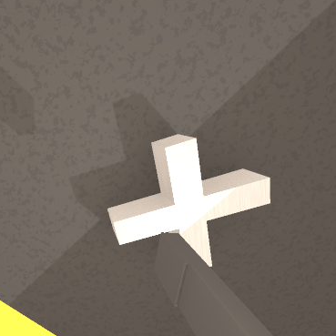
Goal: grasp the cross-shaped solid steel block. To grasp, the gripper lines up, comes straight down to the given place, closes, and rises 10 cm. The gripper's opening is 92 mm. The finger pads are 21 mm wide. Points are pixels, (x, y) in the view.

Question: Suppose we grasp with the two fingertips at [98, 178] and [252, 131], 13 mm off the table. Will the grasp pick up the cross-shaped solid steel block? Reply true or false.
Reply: true
